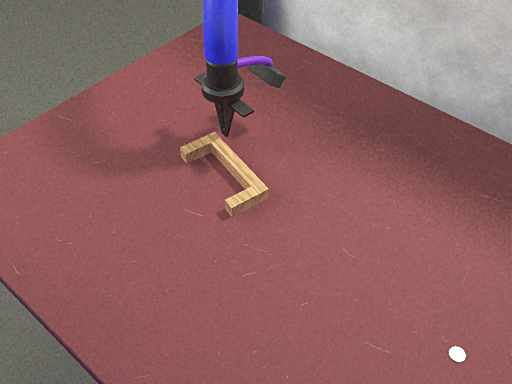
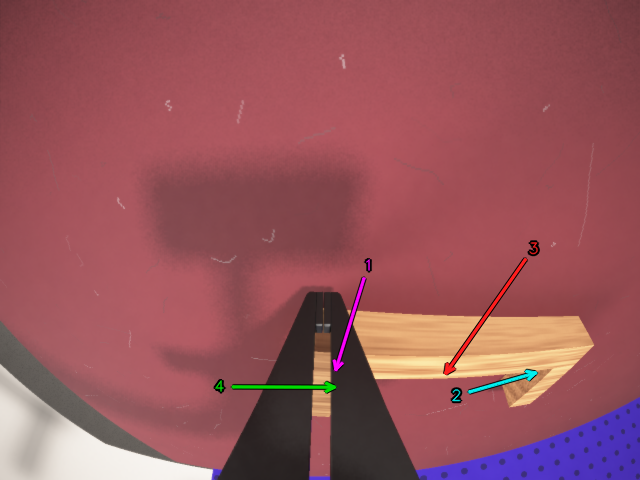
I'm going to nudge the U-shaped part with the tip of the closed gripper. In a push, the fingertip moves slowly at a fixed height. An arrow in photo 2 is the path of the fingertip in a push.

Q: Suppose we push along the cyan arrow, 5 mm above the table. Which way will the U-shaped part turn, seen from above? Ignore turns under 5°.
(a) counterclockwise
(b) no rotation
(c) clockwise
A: a
